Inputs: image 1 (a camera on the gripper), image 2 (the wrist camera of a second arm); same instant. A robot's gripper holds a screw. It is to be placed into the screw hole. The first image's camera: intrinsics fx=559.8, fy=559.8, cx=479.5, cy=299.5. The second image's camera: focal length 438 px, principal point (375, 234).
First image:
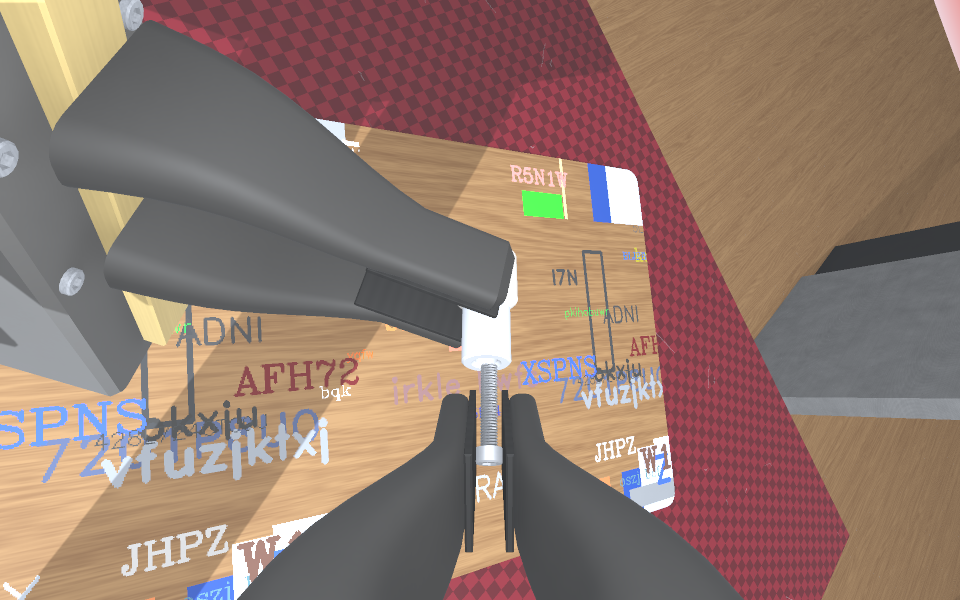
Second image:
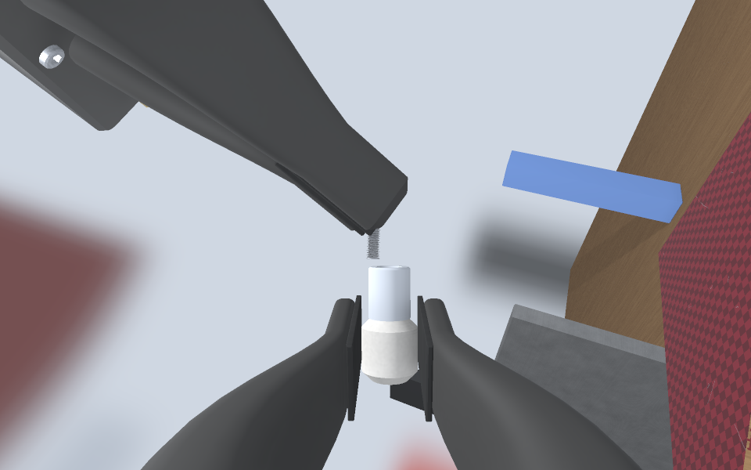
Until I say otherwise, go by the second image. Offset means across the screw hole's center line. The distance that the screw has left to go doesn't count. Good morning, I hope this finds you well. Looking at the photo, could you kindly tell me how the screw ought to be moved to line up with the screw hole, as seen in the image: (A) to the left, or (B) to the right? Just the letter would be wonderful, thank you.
B

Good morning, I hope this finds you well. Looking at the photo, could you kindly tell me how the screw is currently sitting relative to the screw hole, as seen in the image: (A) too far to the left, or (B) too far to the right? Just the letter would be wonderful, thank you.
A

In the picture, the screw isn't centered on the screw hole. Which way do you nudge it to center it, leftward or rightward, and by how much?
Rightward, 3.5 mm

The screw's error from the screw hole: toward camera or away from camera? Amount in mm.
Toward camera, 0.7 mm.

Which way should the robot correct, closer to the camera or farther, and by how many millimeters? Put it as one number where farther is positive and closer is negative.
+0.7 mm

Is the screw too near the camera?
Yes
